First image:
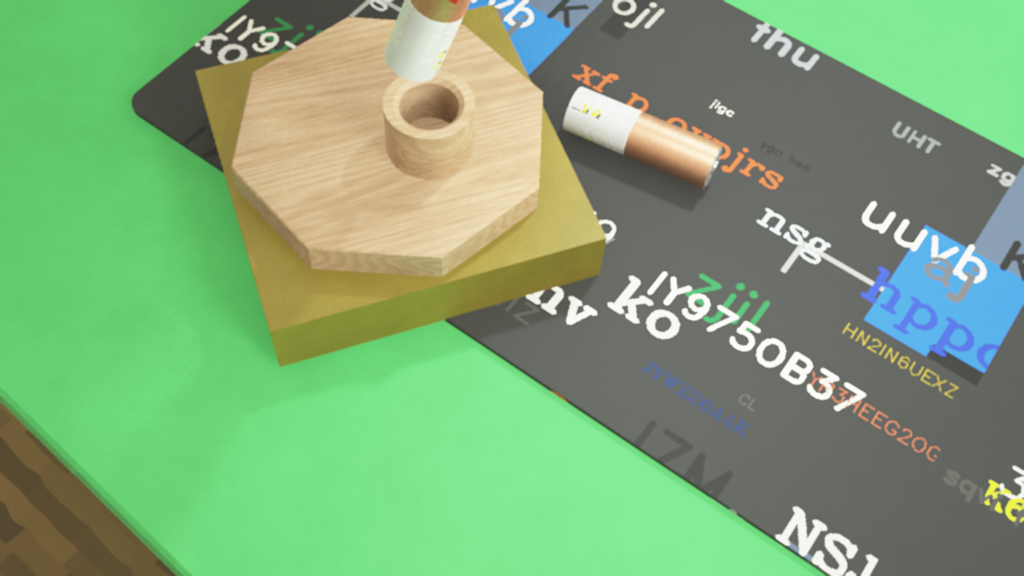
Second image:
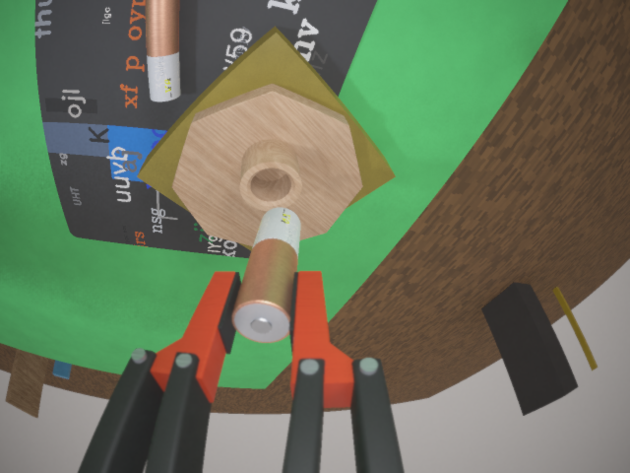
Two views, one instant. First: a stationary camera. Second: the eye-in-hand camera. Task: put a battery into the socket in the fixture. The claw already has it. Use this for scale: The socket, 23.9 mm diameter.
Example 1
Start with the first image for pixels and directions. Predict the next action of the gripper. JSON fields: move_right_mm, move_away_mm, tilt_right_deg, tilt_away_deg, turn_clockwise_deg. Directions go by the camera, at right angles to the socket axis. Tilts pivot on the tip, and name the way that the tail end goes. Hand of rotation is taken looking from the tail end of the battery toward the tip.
{"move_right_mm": 6.1, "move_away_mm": 1.7, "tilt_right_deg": -19, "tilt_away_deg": -1, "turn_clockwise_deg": 0}
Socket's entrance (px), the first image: [429, 103]
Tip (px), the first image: [411, 60]
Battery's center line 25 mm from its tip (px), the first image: [432, 12]
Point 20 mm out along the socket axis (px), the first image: [428, 67]
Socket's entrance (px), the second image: [270, 188]
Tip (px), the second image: [280, 225]
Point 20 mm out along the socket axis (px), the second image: [272, 211]
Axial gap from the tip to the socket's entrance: 25.7 mm
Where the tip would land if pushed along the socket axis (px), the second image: [278, 194]
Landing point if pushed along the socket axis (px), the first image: [413, 106]
